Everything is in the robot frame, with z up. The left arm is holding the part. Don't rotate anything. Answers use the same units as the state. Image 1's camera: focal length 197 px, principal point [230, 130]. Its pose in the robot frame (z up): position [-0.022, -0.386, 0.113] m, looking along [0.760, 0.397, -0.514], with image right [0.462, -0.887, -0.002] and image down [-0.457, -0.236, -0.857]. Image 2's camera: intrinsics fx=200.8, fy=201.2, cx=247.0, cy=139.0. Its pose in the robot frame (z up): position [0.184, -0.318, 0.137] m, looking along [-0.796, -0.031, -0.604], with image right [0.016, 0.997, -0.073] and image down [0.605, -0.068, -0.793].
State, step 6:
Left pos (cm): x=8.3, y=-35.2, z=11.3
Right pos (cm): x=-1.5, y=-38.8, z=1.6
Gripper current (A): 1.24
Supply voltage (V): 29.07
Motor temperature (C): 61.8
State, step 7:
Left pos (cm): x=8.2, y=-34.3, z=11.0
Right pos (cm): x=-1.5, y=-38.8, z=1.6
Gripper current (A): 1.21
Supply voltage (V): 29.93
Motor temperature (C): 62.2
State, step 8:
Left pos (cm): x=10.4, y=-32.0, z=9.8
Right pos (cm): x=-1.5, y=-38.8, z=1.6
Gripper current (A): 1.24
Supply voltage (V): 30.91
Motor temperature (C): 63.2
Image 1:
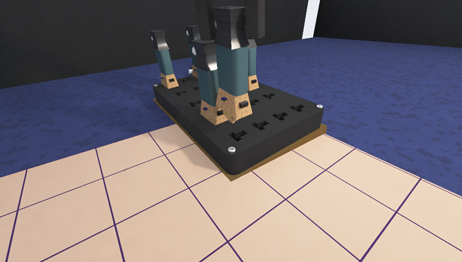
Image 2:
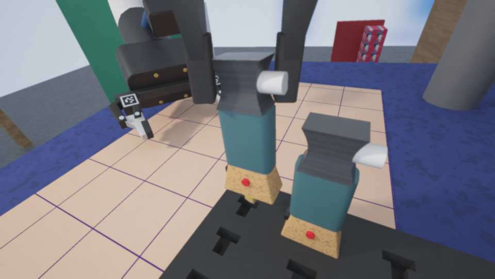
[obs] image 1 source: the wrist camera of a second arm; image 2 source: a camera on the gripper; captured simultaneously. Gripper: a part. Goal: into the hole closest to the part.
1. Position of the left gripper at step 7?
x=8.2, y=-34.3, z=11.0
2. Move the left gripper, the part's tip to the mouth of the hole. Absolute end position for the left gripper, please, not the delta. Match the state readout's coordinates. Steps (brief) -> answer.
Now at x=10.4, y=-32.0, z=9.8
Move by x=-0.2, y=-0.6, z=-1.1
x: 10.4 - 0.2 = 10.2
y: -32.0 - 0.6 = -32.6
z: 9.8 - 1.1 = 8.7
Final answer: x=10.2, y=-32.6, z=8.7
